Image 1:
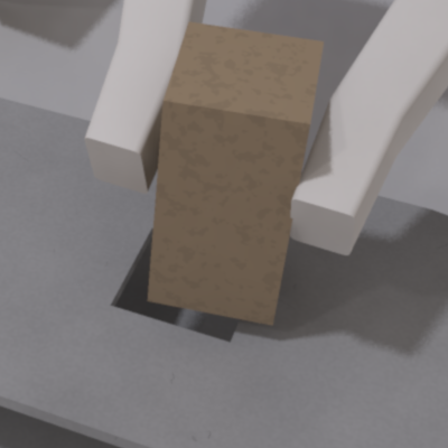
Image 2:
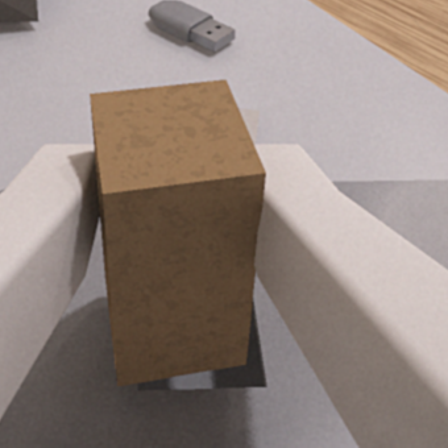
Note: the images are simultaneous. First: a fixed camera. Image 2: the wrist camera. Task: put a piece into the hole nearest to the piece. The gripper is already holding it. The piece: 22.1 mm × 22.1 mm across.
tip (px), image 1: (219, 269)
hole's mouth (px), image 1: (189, 282)
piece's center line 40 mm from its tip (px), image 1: (243, 92)
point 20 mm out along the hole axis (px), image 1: (197, 200)
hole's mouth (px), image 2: (198, 330)
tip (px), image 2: (171, 318)
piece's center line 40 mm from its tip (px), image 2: (171, 153)
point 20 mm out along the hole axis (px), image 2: (202, 260)
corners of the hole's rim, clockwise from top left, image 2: (138, 280), (250, 278), (267, 387), (137, 390)
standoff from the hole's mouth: 4.7 mm
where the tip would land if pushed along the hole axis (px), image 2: (170, 333)
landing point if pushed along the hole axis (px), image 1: (217, 287)
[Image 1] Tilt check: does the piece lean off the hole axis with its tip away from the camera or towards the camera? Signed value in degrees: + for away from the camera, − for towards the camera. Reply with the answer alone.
+1
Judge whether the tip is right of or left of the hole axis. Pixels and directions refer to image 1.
right
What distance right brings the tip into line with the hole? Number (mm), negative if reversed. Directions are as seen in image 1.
-5.2
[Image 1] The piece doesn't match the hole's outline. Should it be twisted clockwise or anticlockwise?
clockwise
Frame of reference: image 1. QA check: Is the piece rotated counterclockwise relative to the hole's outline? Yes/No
Yes
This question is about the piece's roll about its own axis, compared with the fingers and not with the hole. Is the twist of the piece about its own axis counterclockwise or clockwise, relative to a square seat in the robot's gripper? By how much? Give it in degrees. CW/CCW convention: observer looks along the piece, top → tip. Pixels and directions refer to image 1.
counterclockwise, 10°
